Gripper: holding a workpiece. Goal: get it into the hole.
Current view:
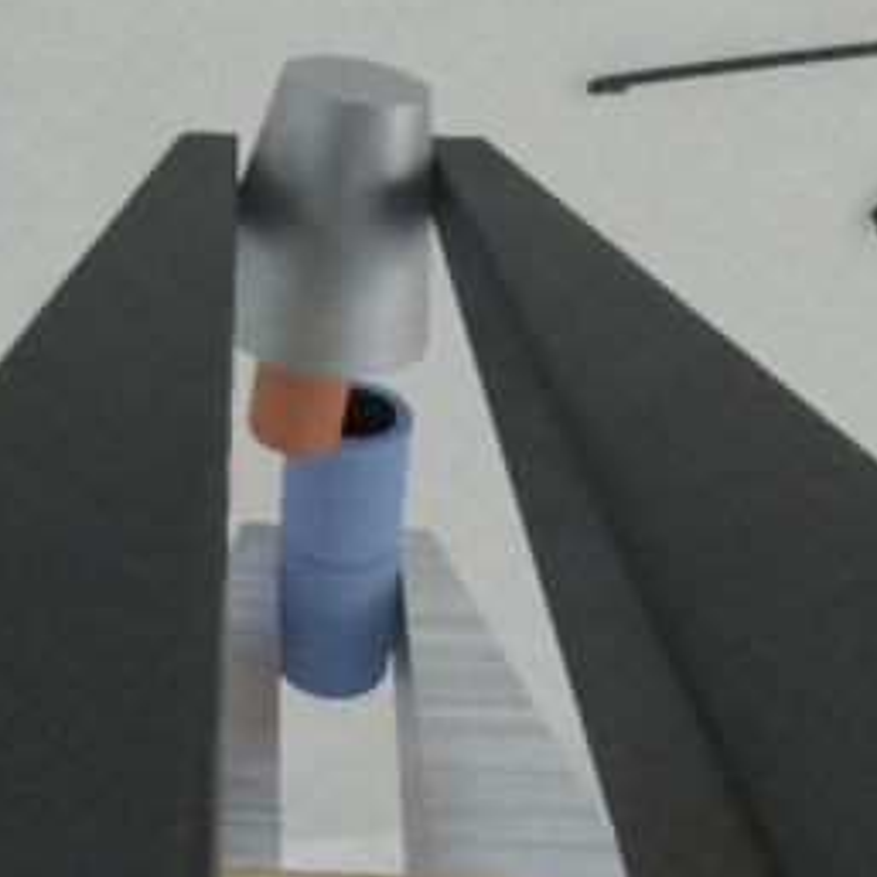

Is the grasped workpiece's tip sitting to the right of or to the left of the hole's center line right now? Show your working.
Tip at [291, 430], hole at [349, 411]
Gap along the axis ≈ 1.3 mm
Pushed straight in, it lands at [291, 440]
Its miss has a component of 56.1 px to the left
Scale that way ≈ 8.42 px/mm
Offset = 56.1 / 8.42 = 6.7 mm
Final answer: Left

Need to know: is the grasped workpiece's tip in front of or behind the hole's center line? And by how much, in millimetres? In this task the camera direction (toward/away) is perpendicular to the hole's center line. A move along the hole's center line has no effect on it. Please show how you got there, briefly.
Tip at [291, 430], hole at [349, 411]
Gap along the axis ≈ 1.3 mm
Pushed straight in, it lands at [291, 440]
Its miss has a component of 33.8 px toward the viewer
Scale that way ≈ 4.61 px/mm
Offset = 33.8 / 4.61 = 7.3 mm
Final answer: In front, 7.3 mm

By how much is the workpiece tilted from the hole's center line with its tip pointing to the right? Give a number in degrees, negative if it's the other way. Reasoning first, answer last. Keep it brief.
Tip at [291, 430]
30 mm back along its center line: [335, 195]
If it were straight, that would be at [306, 191]
The difference has a component of 29.4 px to the right
At about 9.28 px/mm, that's 29.4 / 9.28 = 3.2 mm
Its rear end leans asin(3.2 / 30) = 6° that way, so its tip points to the left
Final answer: -6

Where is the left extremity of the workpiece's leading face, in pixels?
[248, 422]

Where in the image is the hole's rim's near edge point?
[348, 438]
